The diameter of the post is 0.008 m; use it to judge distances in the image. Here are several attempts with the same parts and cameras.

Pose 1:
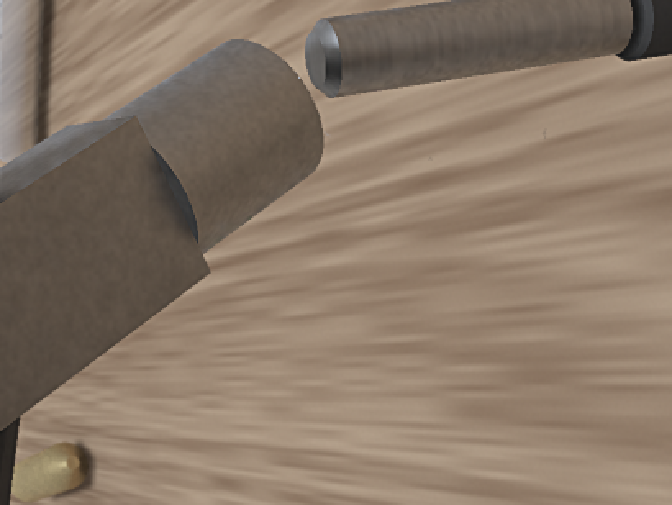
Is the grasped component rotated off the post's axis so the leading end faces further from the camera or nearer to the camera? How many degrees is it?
further, 21 degrees

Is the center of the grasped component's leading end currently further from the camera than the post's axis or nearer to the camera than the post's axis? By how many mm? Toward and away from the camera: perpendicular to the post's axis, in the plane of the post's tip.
nearer, 2 mm
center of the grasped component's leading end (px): [265, 110]
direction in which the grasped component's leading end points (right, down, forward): [0.71, -0.52, 0.48]
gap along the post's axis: 7 mm

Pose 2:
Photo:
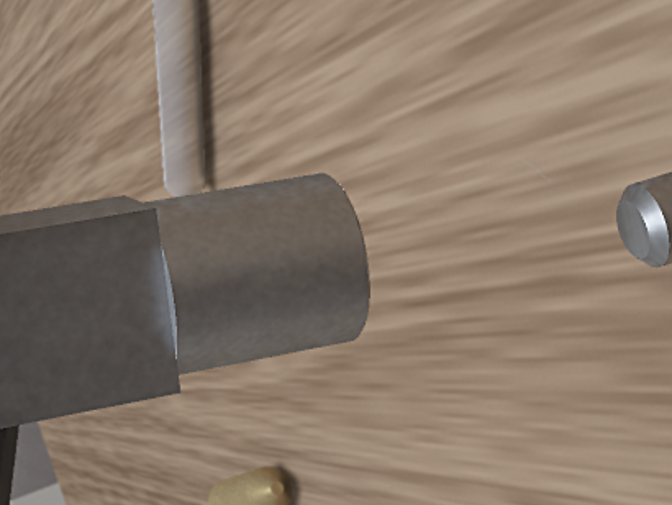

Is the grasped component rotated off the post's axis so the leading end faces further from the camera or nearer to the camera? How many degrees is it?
further, 6 degrees

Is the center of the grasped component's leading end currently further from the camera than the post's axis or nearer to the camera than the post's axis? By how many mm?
further, 2 mm
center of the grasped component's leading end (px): [336, 257]
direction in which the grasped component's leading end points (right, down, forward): [0.96, -0.17, 0.23]
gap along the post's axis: 27 mm

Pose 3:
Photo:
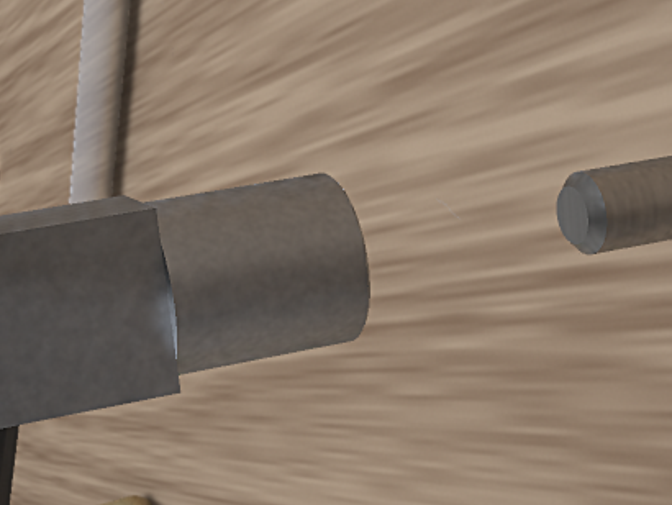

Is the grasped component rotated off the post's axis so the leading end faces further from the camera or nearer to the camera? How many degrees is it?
0 degrees

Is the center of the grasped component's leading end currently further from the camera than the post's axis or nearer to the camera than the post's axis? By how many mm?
0 mm
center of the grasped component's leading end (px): [336, 257]
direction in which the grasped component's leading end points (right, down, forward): [0.96, -0.17, 0.23]
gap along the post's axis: 24 mm

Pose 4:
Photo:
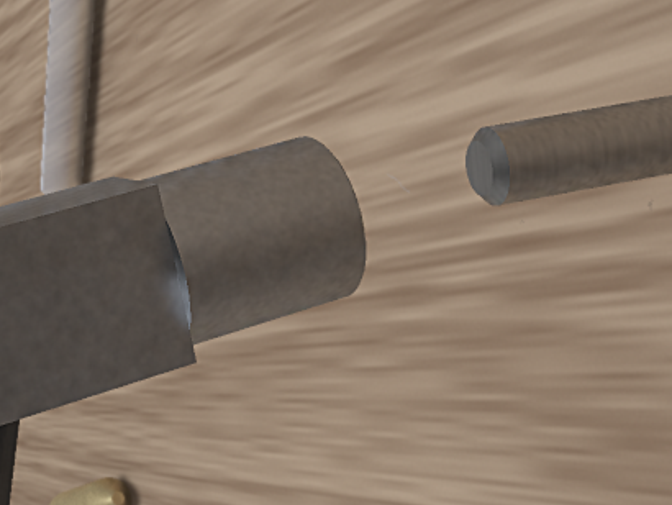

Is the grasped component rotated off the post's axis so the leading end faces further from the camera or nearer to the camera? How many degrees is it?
further, 5 degrees

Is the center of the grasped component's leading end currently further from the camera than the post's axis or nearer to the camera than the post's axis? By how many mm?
nearer, 5 mm
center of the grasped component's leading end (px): [324, 216]
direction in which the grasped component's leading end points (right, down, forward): [0.91, -0.27, 0.32]
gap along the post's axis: 19 mm

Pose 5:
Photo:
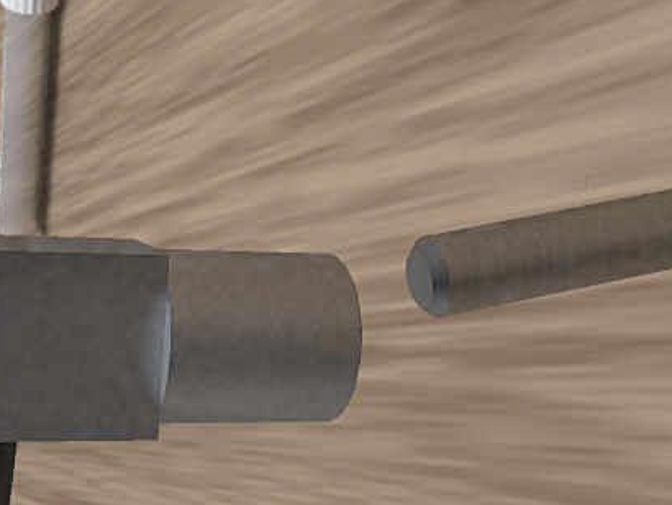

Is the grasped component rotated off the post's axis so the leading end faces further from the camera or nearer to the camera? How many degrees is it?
further, 2 degrees

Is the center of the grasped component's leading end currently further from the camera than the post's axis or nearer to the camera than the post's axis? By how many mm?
nearer, 2 mm
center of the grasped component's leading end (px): [328, 337]
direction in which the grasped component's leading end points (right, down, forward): [0.96, 0.02, 0.28]
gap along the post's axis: 11 mm

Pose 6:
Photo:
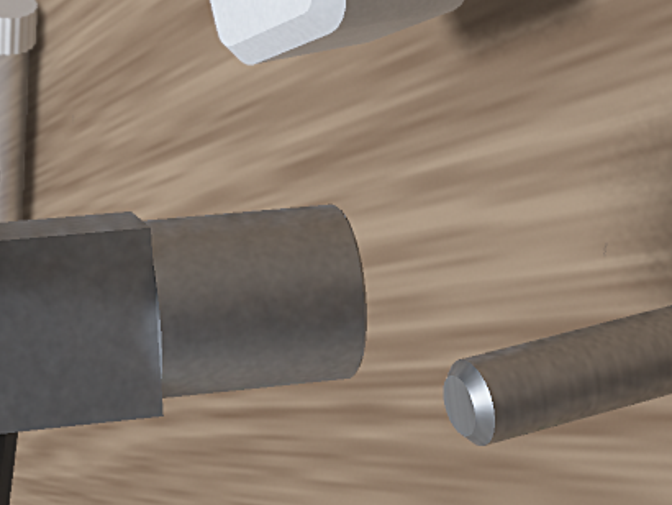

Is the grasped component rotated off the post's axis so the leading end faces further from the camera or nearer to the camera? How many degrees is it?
nearer, 7 degrees
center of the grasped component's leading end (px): [341, 291]
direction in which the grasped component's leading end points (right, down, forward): [0.98, -0.09, 0.15]
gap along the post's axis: 8 mm
